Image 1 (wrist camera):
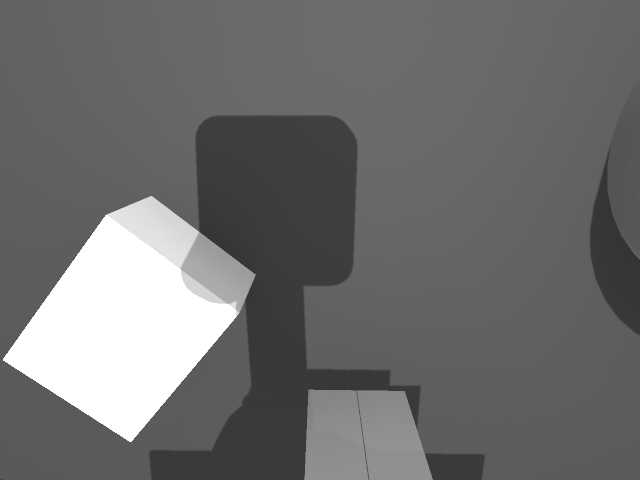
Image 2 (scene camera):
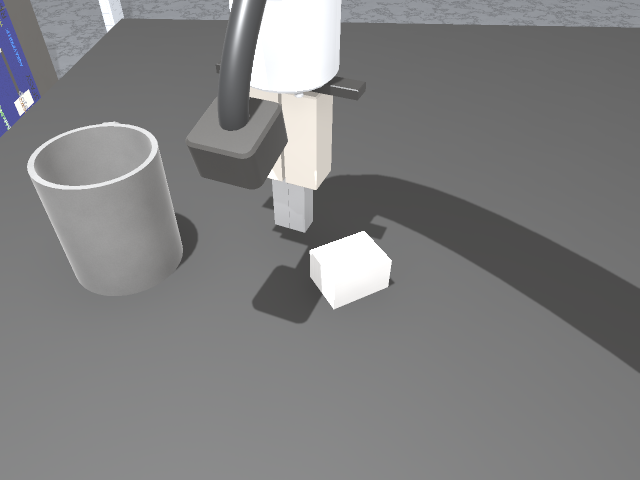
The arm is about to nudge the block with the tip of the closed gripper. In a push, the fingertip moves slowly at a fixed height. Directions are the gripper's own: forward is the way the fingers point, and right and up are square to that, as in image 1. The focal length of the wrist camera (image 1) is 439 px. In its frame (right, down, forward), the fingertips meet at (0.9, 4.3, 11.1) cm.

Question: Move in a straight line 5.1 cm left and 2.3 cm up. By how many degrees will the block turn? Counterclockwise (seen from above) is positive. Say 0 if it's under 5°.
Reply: 0
